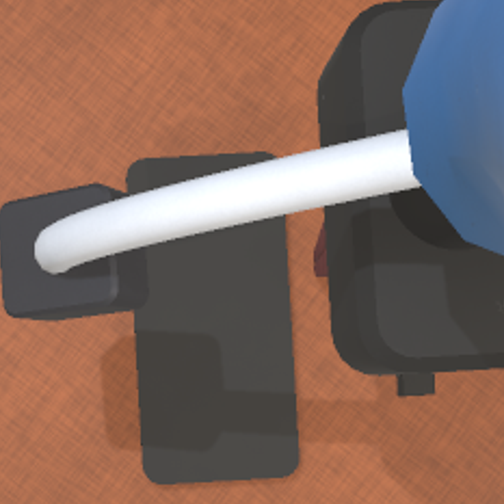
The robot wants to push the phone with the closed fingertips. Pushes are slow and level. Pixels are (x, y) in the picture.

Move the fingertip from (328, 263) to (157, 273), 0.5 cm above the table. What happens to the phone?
It slides, and turns counterclockwise by about 40° (seen from above).
